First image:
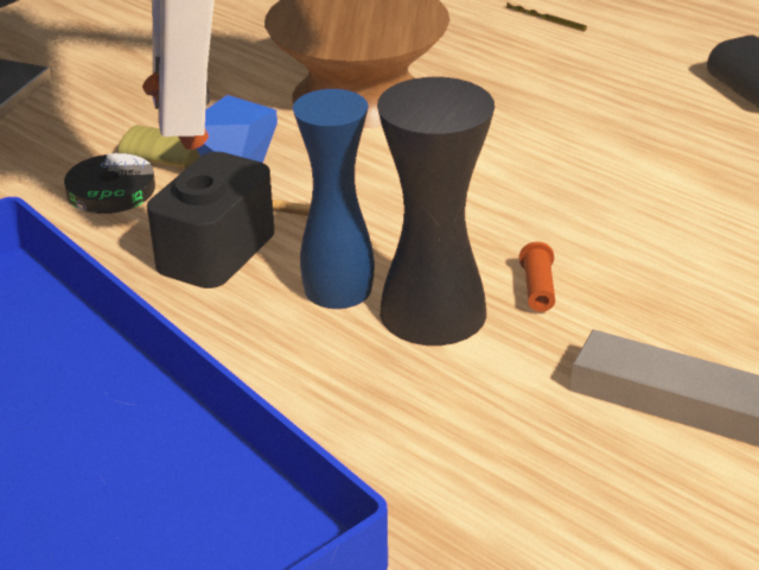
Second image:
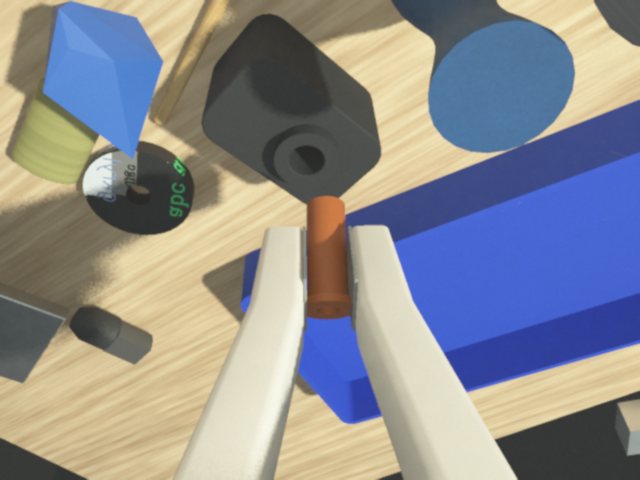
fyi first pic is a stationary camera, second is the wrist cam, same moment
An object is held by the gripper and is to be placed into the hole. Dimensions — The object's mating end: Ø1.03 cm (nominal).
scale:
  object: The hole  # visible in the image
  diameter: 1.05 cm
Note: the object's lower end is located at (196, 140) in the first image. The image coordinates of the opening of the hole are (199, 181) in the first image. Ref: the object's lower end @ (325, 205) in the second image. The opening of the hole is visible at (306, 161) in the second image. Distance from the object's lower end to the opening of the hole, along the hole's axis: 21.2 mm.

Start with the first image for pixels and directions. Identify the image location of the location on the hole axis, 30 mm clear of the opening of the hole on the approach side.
(191, 114)
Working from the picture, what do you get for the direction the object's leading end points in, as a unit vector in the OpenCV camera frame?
[0.37, 0.69, 0.62]
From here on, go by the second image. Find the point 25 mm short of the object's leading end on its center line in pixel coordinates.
(327, 293)
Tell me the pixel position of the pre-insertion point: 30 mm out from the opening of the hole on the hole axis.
(307, 228)
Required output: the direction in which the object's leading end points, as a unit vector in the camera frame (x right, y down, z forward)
[-0.02, -0.90, 0.44]
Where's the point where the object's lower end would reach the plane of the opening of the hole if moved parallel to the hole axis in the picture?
(323, 160)
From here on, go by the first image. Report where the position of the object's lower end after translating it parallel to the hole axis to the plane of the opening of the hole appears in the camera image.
(201, 188)
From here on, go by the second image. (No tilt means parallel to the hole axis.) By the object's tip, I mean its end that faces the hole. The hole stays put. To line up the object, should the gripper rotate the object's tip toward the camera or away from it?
Rotate the tip 22° away from the camera.
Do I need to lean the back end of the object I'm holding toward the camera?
Yes.
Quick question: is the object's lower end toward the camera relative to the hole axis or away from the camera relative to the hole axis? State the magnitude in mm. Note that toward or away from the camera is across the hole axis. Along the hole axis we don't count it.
0.0 mm
